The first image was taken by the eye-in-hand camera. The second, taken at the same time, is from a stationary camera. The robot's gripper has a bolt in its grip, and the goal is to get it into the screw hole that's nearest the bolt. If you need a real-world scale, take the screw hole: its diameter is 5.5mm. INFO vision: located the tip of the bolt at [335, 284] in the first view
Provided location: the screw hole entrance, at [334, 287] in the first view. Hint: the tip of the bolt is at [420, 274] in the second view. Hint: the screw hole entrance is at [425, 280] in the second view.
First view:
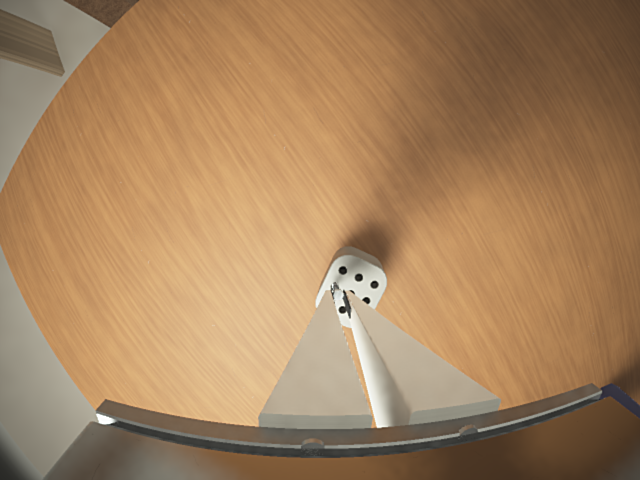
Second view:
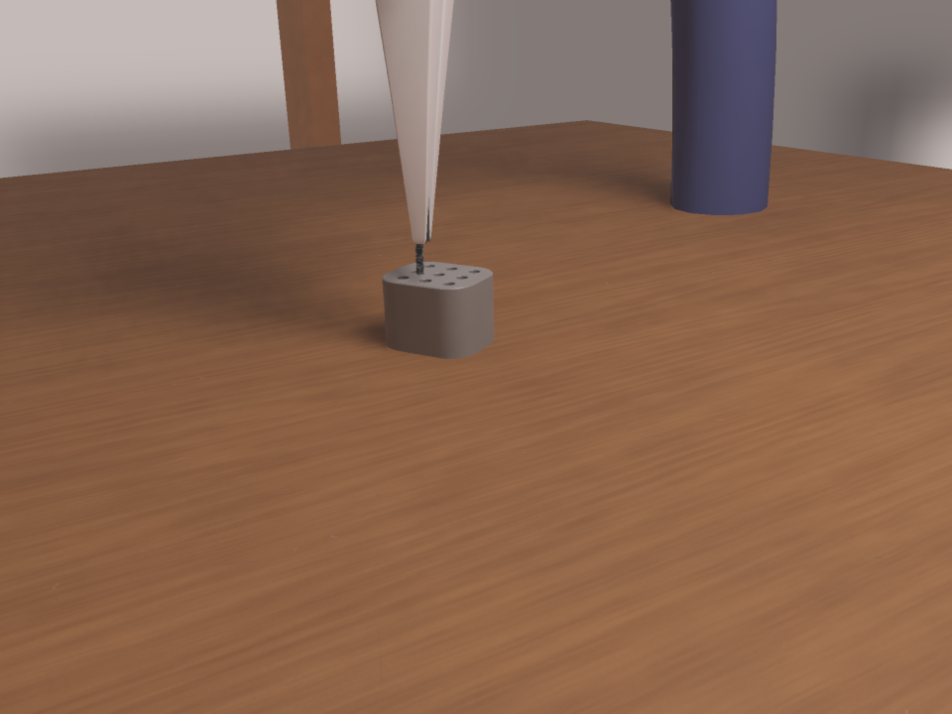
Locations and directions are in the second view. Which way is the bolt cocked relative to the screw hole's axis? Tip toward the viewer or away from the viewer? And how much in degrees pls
7 degrees toward
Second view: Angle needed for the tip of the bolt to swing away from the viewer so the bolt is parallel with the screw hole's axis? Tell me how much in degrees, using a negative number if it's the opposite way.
7
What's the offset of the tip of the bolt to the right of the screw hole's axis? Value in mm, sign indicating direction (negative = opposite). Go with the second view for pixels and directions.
-2.4
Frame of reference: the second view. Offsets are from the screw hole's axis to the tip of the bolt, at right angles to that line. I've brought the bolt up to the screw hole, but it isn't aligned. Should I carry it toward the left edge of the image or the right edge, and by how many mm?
The right edge, 2.4 mm
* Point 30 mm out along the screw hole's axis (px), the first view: [332, 302]
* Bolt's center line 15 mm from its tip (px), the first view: [337, 292]
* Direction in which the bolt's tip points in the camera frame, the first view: [-0.04, -0.15, 0.99]
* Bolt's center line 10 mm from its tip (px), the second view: [419, 252]
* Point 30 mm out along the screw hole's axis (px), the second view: [422, 214]
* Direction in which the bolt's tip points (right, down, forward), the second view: [0.01, 0.97, 0.23]
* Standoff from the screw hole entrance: 2.8 mm
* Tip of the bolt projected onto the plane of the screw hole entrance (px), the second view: [420, 280]
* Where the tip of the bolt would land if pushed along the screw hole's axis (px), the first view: [335, 283]
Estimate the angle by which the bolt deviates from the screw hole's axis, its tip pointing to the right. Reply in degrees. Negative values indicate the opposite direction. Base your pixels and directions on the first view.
-7
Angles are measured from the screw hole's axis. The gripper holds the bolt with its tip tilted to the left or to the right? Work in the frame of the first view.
The tip is tilted to the left.
